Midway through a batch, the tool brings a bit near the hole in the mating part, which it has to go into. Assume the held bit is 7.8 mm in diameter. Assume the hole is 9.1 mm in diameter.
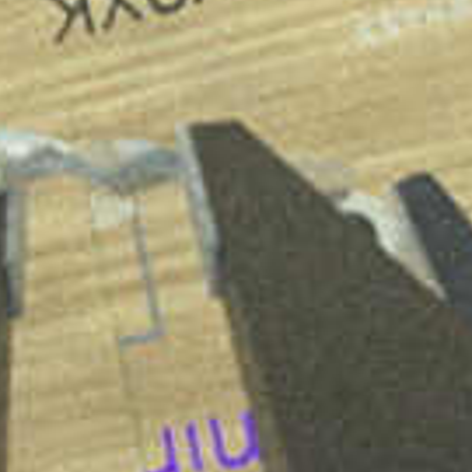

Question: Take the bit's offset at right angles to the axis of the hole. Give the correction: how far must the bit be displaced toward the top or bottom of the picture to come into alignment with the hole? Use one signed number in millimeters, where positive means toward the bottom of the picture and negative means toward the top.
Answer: +8 mm
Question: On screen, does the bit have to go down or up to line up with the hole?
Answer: Down
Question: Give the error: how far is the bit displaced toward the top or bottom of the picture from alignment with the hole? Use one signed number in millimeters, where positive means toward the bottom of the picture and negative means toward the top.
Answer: -8 mm
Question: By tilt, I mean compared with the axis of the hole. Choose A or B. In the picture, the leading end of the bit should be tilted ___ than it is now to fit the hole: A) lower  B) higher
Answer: A
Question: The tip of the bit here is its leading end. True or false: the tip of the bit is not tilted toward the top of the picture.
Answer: False
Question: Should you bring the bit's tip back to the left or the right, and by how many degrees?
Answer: The left, 23.6°
